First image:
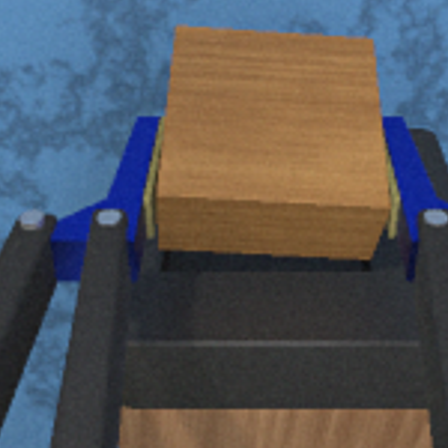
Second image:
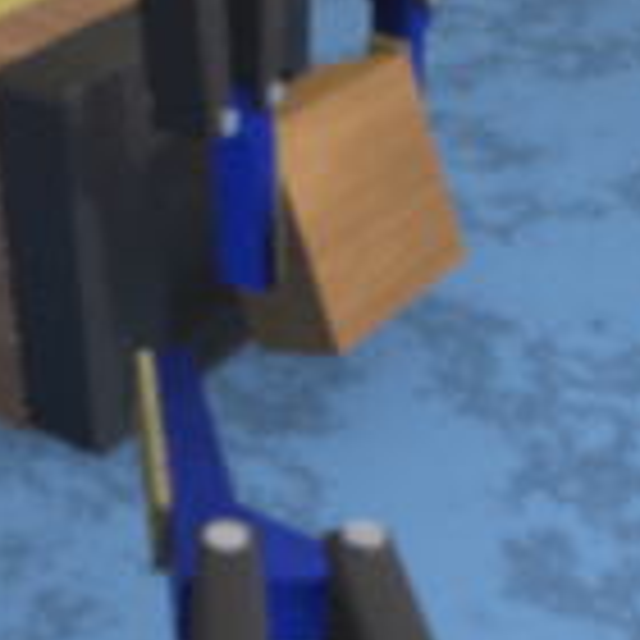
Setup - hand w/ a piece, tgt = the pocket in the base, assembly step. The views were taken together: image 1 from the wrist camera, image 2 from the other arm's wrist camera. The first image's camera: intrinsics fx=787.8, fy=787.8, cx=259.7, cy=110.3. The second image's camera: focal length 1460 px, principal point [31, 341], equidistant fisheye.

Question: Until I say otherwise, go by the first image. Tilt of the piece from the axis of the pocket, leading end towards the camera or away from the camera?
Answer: away
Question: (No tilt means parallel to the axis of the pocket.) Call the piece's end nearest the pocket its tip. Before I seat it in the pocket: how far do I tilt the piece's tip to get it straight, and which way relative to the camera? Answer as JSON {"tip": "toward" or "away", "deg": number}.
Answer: {"tip": "toward", "deg": 21}
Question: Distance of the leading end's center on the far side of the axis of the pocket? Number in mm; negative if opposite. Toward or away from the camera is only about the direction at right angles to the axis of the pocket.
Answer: -5.7
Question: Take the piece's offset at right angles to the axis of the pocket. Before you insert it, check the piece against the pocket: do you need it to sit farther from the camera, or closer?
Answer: Farther
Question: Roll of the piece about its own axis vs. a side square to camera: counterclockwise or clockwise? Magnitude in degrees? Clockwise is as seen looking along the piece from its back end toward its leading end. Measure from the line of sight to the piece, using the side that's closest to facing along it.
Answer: counterclockwise, 6°
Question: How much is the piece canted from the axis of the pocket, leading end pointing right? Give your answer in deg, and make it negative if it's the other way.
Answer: -5
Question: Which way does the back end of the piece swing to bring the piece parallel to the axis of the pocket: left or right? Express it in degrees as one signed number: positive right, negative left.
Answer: -5
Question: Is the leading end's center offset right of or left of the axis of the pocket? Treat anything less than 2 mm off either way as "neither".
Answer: neither
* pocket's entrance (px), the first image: [265, 207]
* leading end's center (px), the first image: [266, 167]
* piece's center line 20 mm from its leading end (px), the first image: [273, 118]
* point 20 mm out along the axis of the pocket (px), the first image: [265, 144]
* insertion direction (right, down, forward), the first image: [0.00, 0.86, 0.50]
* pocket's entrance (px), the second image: [232, 206]
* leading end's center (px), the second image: [294, 203]
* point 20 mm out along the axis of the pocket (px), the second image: [305, 229]
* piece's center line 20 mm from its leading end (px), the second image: [363, 199]
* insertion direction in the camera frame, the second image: [-0.74, -0.30, 0.60]
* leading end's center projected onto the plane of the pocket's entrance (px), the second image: [231, 184]
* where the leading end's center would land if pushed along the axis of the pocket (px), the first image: [266, 220]
